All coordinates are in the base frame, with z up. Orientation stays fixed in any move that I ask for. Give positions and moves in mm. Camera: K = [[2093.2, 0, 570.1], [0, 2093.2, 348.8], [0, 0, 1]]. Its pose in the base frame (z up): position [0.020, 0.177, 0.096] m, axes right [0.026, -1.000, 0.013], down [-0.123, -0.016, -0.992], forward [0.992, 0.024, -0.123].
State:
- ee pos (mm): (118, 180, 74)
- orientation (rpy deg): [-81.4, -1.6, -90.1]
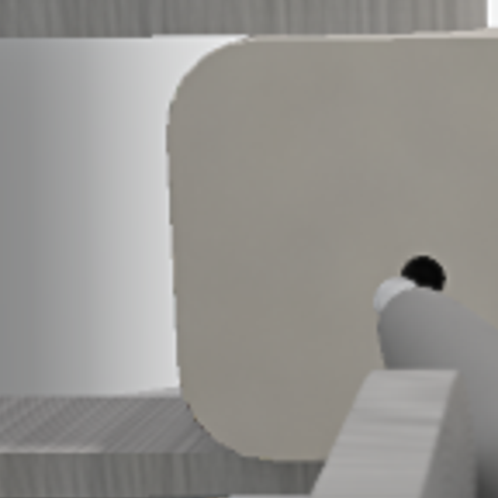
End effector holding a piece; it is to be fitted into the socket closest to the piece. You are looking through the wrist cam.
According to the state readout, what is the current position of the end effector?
(118, 180, 74)
